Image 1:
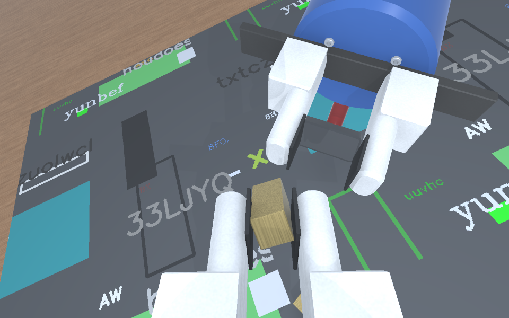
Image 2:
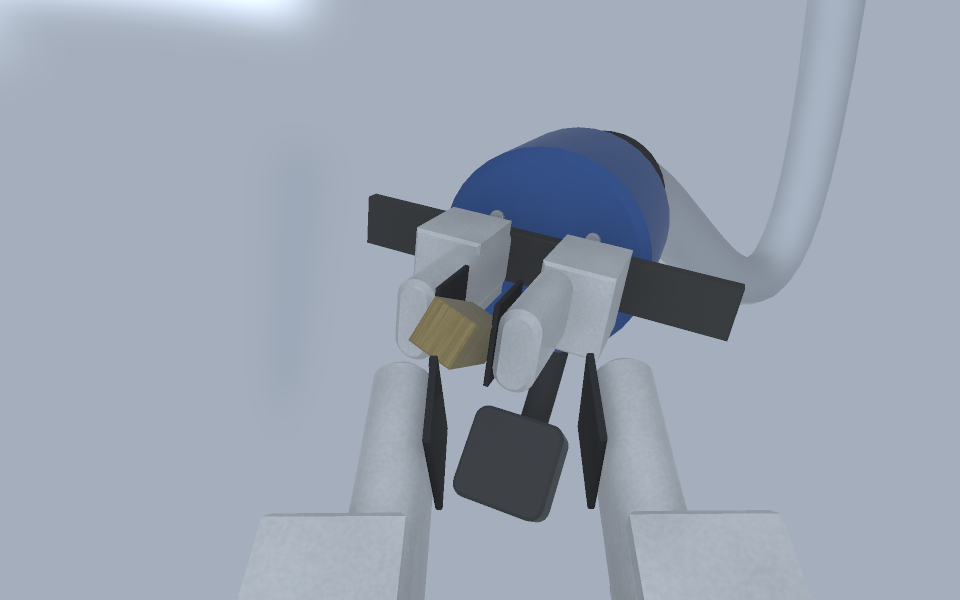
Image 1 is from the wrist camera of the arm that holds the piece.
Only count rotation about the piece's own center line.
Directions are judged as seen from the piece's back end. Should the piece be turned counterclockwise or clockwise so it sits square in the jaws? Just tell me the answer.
Clockwise
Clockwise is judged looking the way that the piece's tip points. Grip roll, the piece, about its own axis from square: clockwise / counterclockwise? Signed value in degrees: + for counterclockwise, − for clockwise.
17
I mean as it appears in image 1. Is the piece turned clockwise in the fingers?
No
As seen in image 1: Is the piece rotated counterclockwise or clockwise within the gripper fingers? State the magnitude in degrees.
17 degrees counterclockwise
